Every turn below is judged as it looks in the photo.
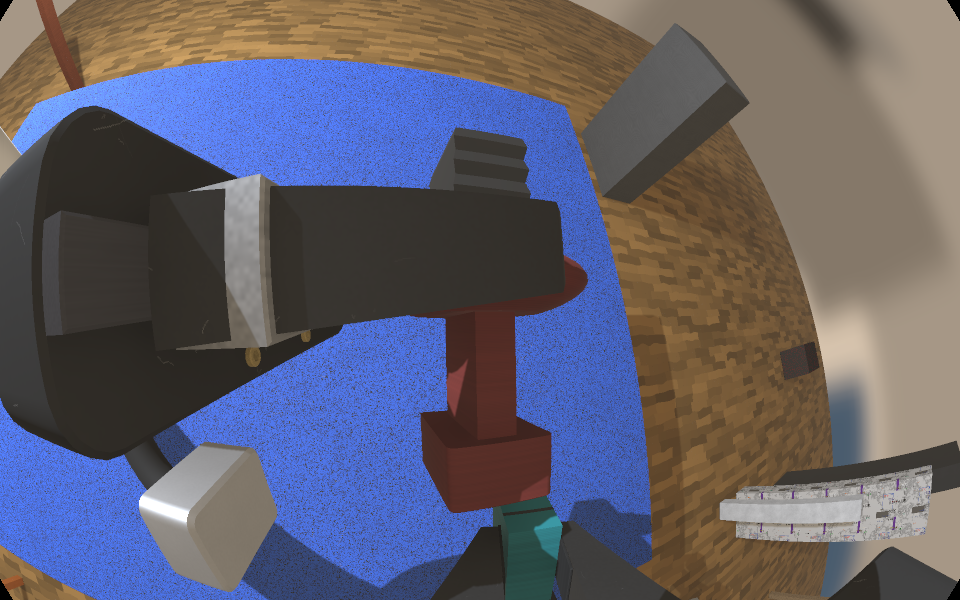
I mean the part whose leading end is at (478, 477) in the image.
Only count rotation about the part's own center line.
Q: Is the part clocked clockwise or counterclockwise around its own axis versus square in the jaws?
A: counterclockwise

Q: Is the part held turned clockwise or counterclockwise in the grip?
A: counterclockwise
